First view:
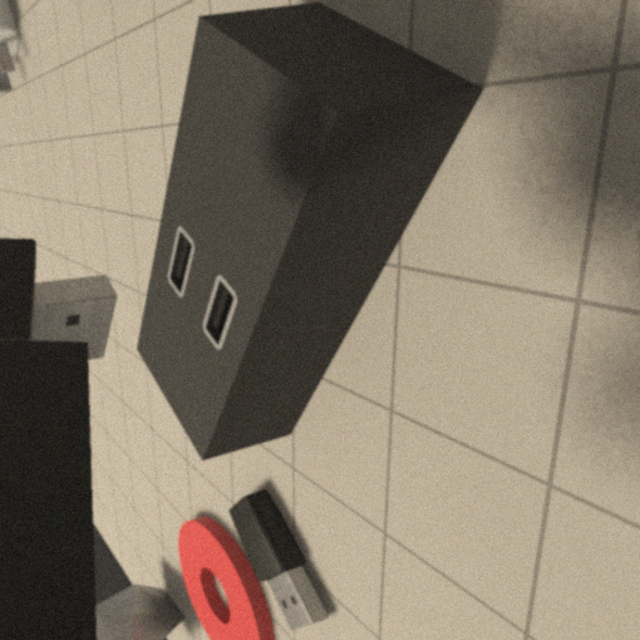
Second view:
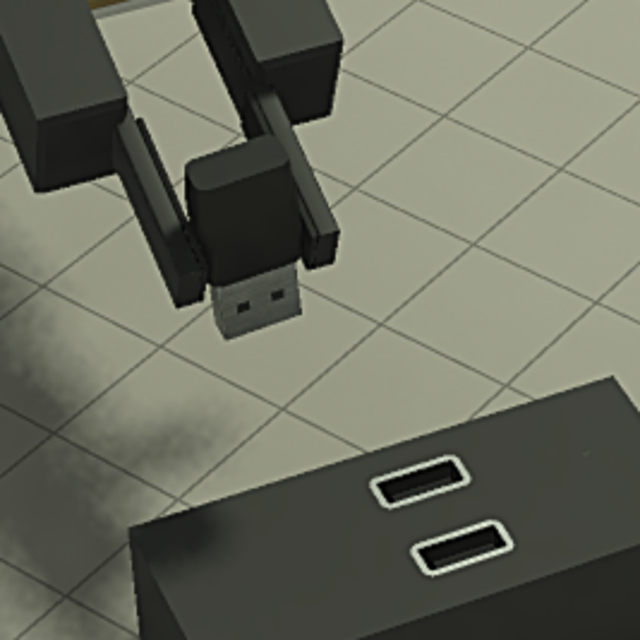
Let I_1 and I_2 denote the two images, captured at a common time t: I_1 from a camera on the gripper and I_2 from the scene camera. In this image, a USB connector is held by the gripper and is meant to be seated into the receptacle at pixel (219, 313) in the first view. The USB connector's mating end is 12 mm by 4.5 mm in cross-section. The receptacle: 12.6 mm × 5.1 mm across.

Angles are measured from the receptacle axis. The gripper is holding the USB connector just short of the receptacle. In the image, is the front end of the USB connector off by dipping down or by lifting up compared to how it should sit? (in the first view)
down
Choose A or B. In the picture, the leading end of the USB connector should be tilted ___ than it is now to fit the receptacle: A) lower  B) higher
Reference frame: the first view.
B
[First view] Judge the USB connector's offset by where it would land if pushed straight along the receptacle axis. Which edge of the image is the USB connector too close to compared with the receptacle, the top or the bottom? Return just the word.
top
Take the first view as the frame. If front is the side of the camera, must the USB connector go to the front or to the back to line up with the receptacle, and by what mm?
To the back, 22.8 mm.
